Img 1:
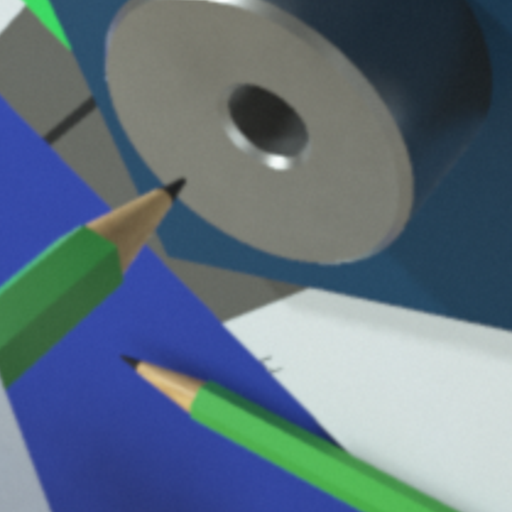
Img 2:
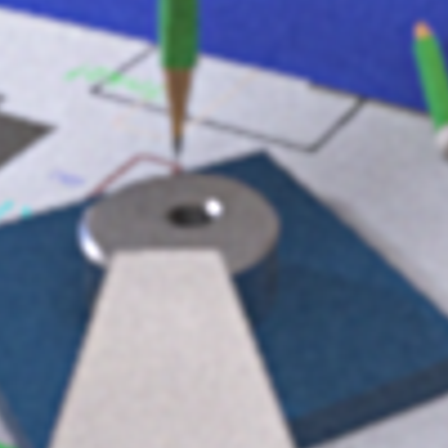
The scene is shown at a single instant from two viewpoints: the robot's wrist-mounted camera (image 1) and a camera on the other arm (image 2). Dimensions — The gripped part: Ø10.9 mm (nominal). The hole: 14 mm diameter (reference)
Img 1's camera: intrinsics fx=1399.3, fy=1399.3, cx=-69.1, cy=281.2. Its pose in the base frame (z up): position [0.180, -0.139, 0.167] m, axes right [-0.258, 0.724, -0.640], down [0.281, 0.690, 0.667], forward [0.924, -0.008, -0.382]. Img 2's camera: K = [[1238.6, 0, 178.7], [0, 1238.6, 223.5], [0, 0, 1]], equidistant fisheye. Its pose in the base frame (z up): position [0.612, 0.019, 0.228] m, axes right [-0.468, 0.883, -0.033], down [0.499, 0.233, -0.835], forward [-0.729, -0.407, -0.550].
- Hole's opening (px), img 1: [263, 126]
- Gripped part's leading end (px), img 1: [183, 180]
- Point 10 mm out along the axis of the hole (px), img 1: [226, 168]
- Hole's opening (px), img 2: [190, 212]
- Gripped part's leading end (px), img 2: [177, 157]
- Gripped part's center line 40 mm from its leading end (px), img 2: [179, 12]
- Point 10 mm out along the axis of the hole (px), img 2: [189, 182]
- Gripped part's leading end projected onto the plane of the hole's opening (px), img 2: [179, 209]
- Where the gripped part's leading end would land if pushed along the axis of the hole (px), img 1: [246, 109]
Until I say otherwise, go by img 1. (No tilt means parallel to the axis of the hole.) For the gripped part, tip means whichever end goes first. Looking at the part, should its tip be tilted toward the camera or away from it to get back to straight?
toward
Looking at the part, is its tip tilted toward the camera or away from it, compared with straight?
away
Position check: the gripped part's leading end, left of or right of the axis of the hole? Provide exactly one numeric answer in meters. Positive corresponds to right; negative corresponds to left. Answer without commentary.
-0.004
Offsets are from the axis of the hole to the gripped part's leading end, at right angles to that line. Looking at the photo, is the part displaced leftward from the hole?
Yes
